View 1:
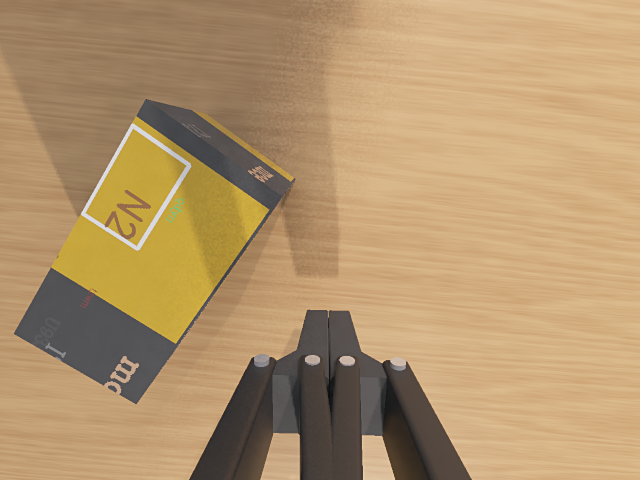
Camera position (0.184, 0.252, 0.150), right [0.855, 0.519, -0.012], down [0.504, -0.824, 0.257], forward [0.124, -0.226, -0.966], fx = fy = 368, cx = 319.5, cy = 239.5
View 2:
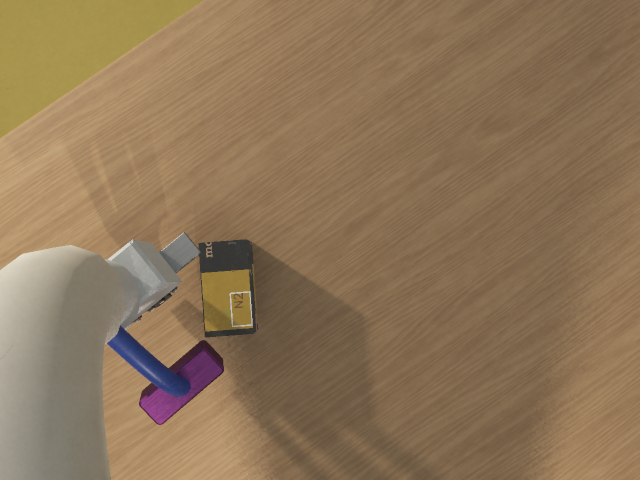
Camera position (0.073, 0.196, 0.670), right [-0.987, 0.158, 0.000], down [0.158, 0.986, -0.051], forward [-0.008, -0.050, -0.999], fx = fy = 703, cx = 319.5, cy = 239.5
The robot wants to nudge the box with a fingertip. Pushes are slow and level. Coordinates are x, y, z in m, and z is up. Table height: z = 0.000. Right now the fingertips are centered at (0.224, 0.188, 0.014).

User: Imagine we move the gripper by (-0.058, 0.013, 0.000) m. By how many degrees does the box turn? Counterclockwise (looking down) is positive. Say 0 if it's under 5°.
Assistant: 17
